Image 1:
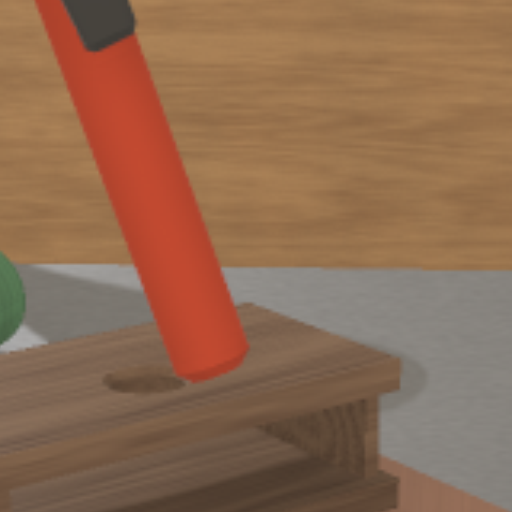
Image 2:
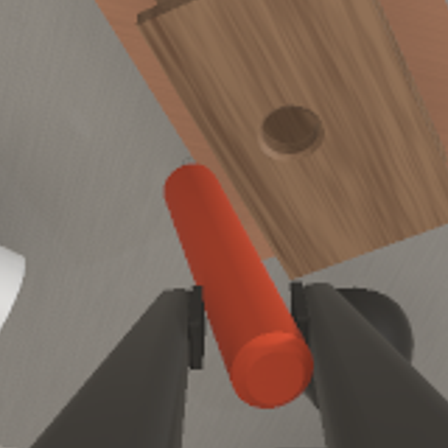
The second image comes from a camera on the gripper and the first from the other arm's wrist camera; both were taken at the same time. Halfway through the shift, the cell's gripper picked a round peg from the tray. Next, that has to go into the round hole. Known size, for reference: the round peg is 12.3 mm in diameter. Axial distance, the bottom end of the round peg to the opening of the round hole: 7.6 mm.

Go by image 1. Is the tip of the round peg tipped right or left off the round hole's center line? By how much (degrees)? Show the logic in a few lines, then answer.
Tip at [216, 372]
30 mm back along its center line: [147, 186]
If it were straight, that would be at [210, 177]
The difference has a component of 62.8 px left
At about 6.66 px/mm, that's 62.8 / 6.66 = 9.4 mm
Its tail end leans asin(9.4 / 30) = 18° that way, so its tip points right
So: 18° right

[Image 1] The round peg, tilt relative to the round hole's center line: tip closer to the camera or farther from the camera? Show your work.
If it were straight, the round peg would be seen about 72° from end-on
It's seen about 81° from end-on
Its tail end leans 81 - 72 = 9° farther from the camera, so its tip points closer to the camera
So: Closer

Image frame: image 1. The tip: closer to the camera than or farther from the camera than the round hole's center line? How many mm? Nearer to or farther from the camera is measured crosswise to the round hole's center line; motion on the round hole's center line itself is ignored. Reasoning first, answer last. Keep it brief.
Image 1: tip at [216, 372], round hole at [147, 379]
Image 2: tip at [190, 187], round hole at [290, 134]
Let g be the gap along the axis, d the offset away from image 1's camera, and s the offset to the right in image 1
s ≈ 11.3 mm
In image 1 it looks 0.7 mm out along the axis: 0.95 g + 0.31 d - 0.01 s = 0.7
In image 2 it looks -23.4 mm across the axis (right is positive): 0.97 d - 0.24 s = -23.4
Solving: g = 7.8 mm, d = -21.3 mm
So: 21.3 mm closer

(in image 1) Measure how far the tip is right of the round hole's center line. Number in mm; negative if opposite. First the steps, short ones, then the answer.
Tip at [216, 372], round hole at [147, 379]
Gap along the axis ≈ 7.6 mm
Pushed straight in, it lands at [218, 418]
Its miss has a component of 69.1 px right
Scale that way ≈ 6.12 px/mm
Offset = 69.1 / 6.12 = 11.3 mm
So: 11.3
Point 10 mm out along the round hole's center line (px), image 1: [144, 321]
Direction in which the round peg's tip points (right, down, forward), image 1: [0.34, 0.90, 0.28]
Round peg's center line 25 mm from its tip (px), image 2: [209, 231]
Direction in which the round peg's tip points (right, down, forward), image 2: [-0.22, -0.24, 0.95]
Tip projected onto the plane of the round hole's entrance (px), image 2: [190, 166]

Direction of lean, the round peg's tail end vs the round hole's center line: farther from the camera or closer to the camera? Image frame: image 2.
Closer

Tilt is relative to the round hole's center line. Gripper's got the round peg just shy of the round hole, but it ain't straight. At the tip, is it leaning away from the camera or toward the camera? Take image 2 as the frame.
Away
